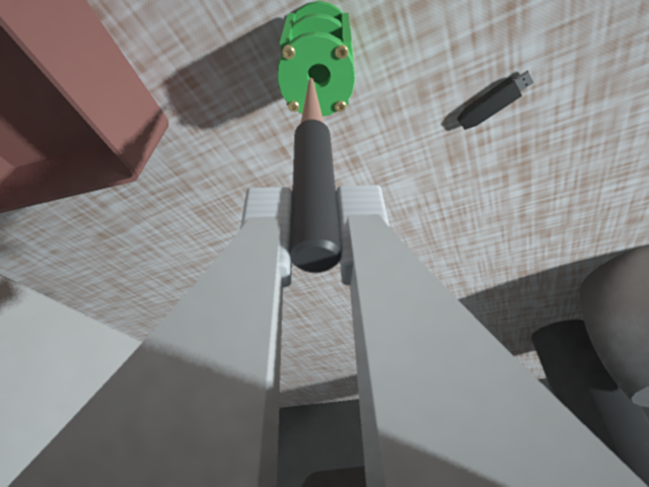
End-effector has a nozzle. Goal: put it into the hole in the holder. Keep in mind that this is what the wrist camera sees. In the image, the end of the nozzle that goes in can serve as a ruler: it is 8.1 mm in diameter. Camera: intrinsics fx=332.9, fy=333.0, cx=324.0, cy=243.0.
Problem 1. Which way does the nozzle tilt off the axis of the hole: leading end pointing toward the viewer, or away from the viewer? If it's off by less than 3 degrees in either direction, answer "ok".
ok
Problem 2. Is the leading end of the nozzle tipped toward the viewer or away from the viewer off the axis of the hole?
Away
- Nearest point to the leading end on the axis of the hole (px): (318, 86)
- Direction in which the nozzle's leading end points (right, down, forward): [-0.04, -0.75, 0.66]
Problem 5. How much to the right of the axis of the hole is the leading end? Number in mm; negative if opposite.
-3.0
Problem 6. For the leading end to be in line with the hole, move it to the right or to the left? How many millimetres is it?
Right, 3.0 mm
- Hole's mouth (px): (319, 76)
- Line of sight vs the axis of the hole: 23 degrees
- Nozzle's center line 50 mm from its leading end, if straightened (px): (302, 162)
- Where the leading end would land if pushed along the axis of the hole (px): (311, 70)
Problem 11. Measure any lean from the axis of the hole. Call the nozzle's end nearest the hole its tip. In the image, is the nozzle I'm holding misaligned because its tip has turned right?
No
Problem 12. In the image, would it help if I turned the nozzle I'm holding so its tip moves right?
Yes
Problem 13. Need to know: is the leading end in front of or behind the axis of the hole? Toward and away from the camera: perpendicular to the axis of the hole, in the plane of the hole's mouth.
In front
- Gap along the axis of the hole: 8.8 mm
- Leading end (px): (310, 80)
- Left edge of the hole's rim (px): (307, 74)
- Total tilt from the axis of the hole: 4 degrees
